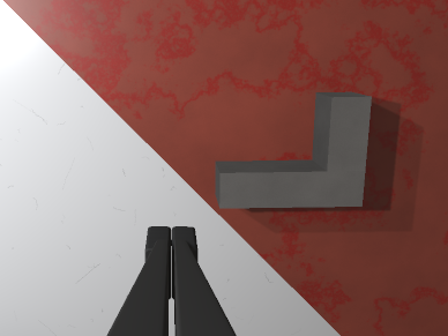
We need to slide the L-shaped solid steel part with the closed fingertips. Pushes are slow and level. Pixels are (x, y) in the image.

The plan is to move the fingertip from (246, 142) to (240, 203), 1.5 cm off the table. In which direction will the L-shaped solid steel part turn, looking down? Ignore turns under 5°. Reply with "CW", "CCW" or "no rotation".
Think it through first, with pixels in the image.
In the image, it goes mostly down.
The center of mass is at (303, 165).
The push's line passes left of the center of mass.
Pushing down, left of the center of mass, turns it counterclockwise.
Answer: CCW
